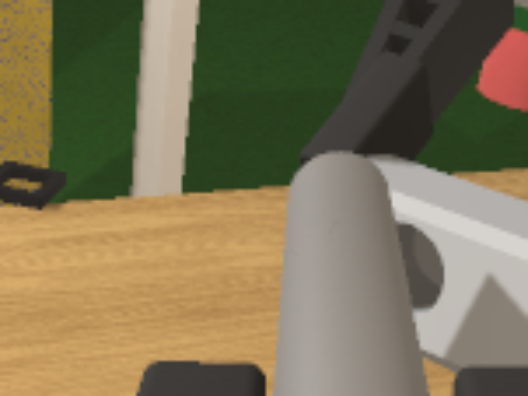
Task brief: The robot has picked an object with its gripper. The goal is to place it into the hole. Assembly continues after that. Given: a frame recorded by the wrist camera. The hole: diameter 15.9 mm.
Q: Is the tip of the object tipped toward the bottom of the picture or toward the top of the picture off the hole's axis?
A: up
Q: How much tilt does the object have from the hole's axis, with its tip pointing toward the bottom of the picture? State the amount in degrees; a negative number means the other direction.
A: -23
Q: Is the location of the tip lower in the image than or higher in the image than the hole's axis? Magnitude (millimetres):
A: higher, 13.0 mm
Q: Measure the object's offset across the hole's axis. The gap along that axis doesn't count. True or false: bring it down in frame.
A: True
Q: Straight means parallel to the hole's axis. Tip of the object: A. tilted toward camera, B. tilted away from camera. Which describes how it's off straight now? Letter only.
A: B
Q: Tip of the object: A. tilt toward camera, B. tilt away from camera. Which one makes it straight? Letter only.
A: A
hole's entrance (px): (397, 271)
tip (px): (338, 200)
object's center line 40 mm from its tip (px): (347, 337)
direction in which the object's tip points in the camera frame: [0.05, -0.44, 0.90]
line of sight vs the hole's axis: 28°
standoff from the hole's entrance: 13.5 mm
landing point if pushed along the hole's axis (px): (380, 190)
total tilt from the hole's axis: 33°
